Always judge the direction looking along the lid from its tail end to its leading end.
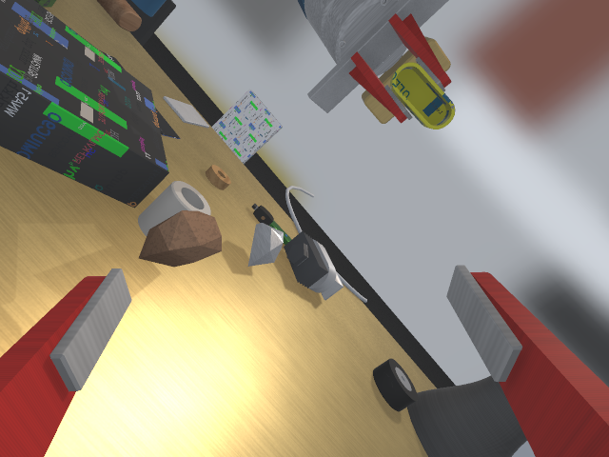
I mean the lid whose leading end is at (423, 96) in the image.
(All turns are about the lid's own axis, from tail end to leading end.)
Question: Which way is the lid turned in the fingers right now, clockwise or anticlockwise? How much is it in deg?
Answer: Clockwise, 3.9 degrees
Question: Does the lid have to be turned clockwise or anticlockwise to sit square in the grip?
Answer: Anticlockwise
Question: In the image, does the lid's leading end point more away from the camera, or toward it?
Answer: Toward
